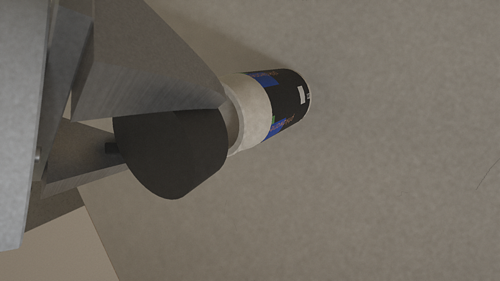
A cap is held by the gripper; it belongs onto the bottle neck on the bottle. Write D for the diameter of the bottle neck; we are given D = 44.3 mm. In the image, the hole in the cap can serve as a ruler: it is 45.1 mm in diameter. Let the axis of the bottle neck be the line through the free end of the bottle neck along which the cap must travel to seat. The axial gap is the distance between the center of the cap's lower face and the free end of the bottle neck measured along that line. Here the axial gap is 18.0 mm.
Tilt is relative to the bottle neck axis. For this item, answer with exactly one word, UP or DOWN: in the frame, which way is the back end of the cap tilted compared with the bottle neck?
DOWN
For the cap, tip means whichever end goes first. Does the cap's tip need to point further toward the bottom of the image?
Yes
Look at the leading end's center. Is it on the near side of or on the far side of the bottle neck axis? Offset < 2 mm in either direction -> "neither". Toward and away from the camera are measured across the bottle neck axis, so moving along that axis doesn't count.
neither
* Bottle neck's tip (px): (212, 120)
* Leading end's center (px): (187, 131)
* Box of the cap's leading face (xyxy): [152, 80, 228, 175]
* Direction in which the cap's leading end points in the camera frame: [0.50, -0.33, 0.80]
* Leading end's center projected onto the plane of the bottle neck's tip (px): (212, 122)
